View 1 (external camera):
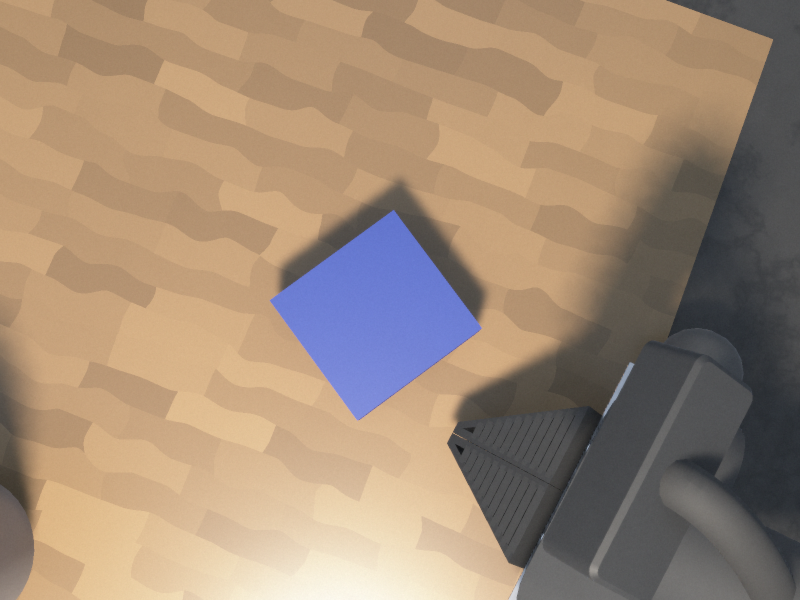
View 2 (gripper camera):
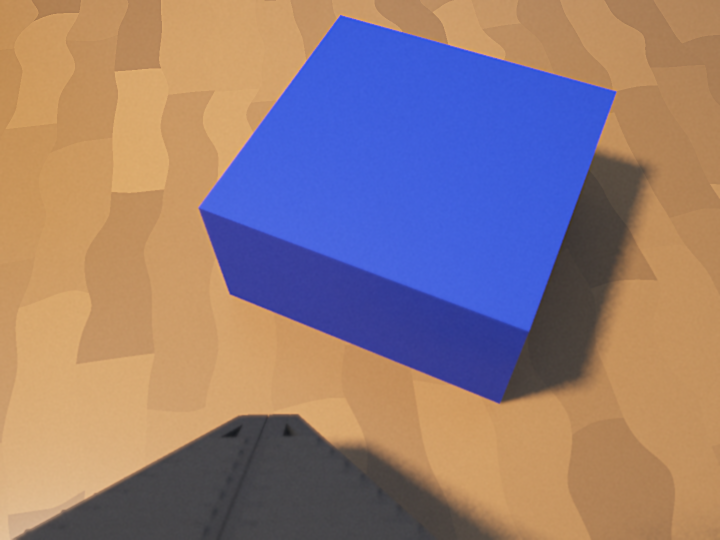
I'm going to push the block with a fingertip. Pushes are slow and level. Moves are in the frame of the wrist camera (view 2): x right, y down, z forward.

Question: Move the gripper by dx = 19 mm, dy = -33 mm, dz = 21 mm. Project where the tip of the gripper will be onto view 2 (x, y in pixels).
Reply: (387, 246)

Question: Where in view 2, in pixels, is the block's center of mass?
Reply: (414, 197)

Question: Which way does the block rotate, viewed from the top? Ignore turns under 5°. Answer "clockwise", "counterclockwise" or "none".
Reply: none
